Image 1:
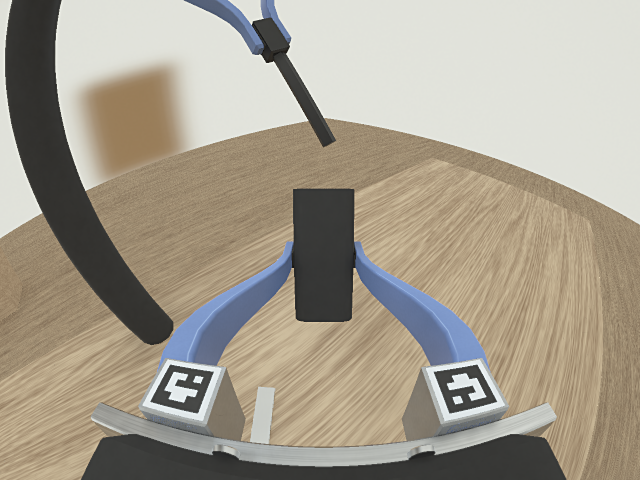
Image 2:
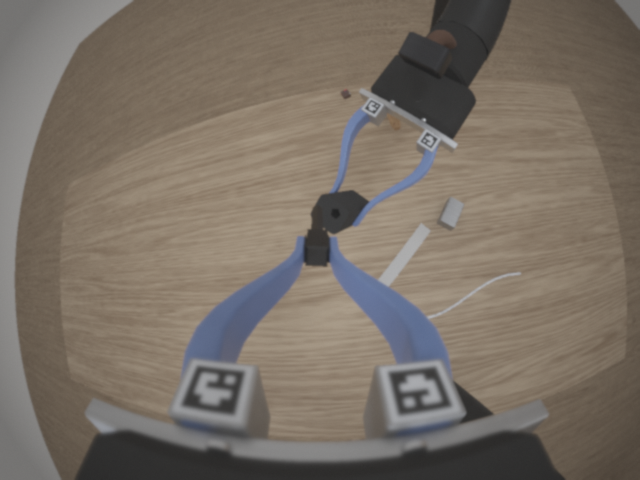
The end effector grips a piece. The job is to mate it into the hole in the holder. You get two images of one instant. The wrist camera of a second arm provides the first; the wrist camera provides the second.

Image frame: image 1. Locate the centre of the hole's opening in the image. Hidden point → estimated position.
(314, 189)
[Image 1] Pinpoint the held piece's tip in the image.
(329, 144)
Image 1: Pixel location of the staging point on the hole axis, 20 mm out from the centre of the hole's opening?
(314, 150)
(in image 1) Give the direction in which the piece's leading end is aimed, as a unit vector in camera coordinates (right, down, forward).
[0.47, 0.86, 0.22]
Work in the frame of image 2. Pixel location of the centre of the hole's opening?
(335, 213)
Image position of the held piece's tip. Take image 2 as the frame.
(317, 209)
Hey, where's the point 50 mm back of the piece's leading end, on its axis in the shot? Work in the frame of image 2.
(317, 233)
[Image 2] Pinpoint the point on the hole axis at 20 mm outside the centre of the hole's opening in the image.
(324, 217)
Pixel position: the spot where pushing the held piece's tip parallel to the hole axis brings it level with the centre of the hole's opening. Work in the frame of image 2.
(329, 206)
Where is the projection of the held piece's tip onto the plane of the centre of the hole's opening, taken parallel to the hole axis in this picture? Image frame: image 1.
(329, 189)
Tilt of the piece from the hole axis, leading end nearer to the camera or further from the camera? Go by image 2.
Further
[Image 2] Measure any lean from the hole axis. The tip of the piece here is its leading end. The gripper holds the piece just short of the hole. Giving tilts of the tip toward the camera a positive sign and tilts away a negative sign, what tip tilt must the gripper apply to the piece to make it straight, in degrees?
+23°
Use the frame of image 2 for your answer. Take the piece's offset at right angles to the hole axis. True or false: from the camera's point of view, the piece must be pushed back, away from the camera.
False
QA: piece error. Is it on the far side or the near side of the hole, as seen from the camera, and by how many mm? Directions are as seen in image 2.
Far side, 3.1 mm
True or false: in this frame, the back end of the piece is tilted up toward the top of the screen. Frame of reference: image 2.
False
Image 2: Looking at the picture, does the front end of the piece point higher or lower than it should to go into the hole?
higher
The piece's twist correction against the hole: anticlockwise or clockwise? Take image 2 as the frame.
The twist correction is clockwise.
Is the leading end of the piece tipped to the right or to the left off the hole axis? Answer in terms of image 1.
Right
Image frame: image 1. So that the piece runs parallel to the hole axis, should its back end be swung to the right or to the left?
Right
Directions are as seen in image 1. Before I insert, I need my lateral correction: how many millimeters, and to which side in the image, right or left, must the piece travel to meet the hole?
7.5 mm, left
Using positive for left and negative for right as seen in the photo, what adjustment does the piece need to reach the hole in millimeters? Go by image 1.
+7.5 mm
